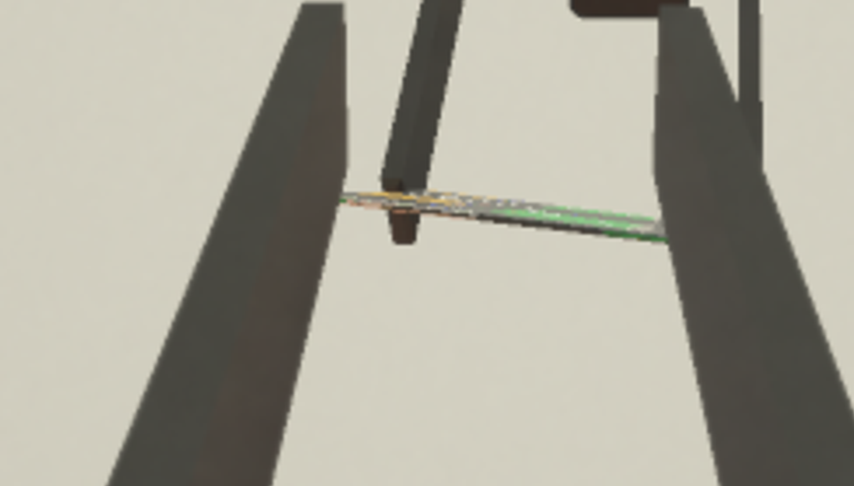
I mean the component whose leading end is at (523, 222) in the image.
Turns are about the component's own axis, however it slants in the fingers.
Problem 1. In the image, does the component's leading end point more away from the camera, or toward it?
Toward

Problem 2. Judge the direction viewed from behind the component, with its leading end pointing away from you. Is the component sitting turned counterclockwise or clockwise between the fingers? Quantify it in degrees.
Counterclockwise, 6°

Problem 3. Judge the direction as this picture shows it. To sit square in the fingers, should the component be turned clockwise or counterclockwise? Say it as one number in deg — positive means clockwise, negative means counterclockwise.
-6

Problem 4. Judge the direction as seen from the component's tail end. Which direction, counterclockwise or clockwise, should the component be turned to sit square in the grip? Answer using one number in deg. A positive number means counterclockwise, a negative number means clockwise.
-6

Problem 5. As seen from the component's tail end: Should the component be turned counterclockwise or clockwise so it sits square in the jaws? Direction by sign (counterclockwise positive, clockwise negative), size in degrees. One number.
-6
